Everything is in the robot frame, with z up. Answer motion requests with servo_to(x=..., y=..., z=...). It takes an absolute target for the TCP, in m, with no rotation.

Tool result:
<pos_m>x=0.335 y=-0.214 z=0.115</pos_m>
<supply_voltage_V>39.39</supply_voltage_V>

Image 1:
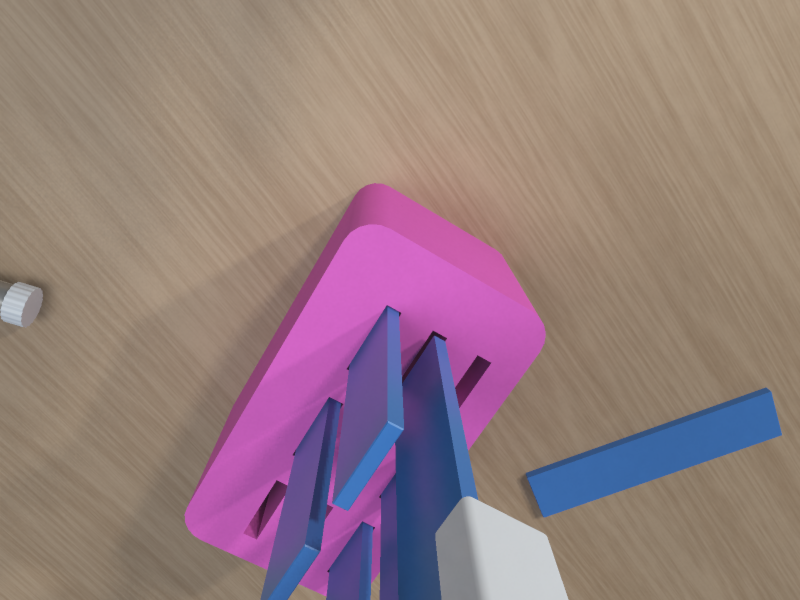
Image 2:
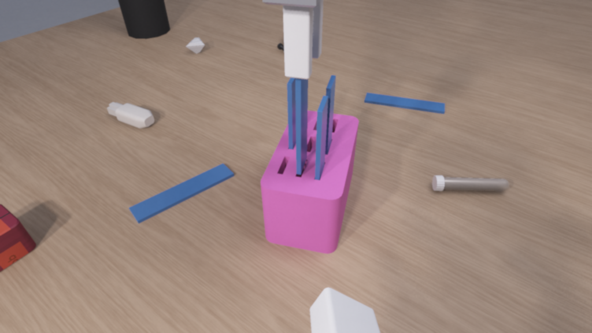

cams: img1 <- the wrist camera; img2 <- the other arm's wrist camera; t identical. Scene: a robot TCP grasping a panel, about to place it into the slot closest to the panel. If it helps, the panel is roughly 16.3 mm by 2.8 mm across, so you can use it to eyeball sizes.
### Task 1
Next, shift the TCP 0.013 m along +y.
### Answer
servo_to(x=0.335, y=-0.201, z=0.115)
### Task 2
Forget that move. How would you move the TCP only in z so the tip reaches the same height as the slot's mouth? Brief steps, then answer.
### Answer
Now at x=0.335 y=-0.214 z=0.115
Move by x=0.000 y=0.000 z=-0.002
x: 0.335 + 0.000 = 0.335
y: -0.214 + 0.000 = -0.214
z: 0.115 - 0.002 = 0.113
Answer: servo_to(x=0.335, y=-0.214, z=0.113)
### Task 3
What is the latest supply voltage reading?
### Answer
39.39 V
